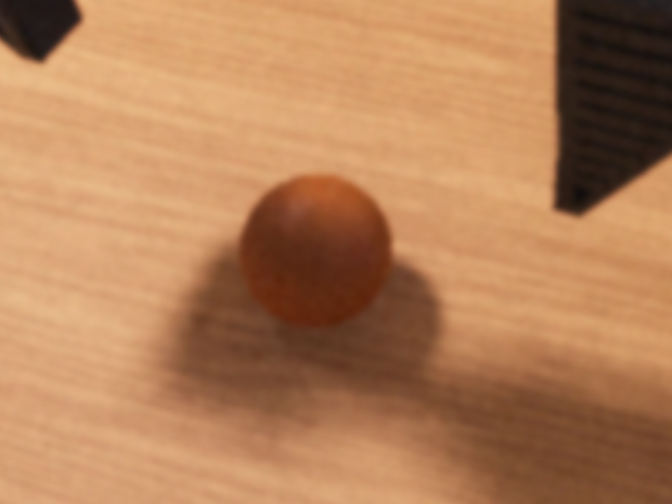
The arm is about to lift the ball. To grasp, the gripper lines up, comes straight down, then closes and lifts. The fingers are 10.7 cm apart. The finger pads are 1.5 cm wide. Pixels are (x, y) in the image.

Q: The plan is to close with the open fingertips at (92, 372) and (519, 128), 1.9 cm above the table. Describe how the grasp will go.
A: It's held firmly, and lifts cleanly.
